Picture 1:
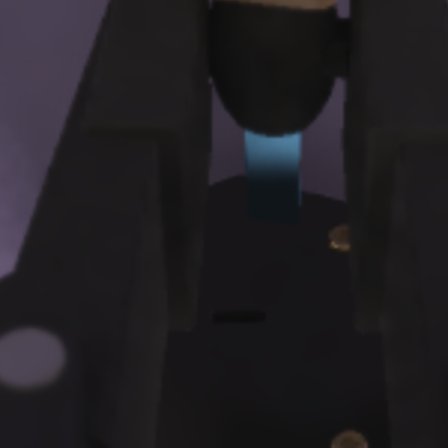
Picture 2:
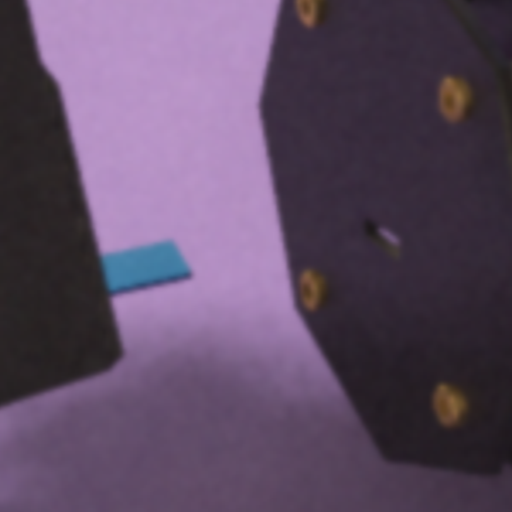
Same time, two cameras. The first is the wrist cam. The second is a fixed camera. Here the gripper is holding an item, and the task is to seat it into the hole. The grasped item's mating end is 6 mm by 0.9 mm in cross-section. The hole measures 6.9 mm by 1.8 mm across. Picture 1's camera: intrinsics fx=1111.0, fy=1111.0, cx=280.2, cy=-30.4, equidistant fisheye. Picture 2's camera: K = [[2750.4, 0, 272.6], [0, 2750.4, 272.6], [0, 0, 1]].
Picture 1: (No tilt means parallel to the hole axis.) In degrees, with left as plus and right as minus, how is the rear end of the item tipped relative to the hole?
-6°

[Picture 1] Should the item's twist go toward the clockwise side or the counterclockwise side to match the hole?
counterclockwise

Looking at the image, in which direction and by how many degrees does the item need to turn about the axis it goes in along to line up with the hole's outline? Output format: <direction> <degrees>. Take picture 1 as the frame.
counterclockwise 10

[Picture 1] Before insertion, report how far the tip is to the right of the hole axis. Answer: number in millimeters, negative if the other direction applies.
6.4

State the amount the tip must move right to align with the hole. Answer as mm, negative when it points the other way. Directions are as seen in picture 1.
-6.4

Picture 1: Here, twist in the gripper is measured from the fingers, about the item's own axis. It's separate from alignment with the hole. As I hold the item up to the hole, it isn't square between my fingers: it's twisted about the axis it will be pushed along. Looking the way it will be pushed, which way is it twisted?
Clockwise

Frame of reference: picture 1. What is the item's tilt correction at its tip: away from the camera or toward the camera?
The tip needs 3° away from the camera.

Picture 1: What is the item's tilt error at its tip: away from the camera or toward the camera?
The tip is off by 3° toward the camera.

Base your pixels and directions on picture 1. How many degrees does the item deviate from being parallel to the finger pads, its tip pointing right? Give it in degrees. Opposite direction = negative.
0

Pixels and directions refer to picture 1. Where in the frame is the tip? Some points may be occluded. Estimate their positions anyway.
[272, 219]

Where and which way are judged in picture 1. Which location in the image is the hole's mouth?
[238, 316]

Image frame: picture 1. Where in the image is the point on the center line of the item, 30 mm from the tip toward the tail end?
[273, 13]

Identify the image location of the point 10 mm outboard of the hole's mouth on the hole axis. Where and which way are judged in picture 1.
[227, 271]

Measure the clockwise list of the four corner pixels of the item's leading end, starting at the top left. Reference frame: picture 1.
[248, 213], [299, 220], [297, 226], [246, 218]

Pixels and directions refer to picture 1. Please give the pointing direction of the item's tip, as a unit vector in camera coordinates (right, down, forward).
[-0.01, 0.82, 0.57]

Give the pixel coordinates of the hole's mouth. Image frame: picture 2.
[381, 238]

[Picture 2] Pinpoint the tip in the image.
[182, 258]

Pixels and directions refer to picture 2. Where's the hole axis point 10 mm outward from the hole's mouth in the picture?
[290, 257]

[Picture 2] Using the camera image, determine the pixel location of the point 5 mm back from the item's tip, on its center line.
[134, 269]

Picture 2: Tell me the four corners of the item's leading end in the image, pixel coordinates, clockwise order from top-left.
[172, 238], [192, 271], [193, 279], [173, 246]

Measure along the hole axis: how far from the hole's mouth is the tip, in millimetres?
18.6 mm

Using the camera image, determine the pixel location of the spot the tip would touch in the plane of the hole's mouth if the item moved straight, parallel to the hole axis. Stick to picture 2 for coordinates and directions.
[351, 223]

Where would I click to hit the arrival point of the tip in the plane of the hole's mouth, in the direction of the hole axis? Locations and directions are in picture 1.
[287, 308]
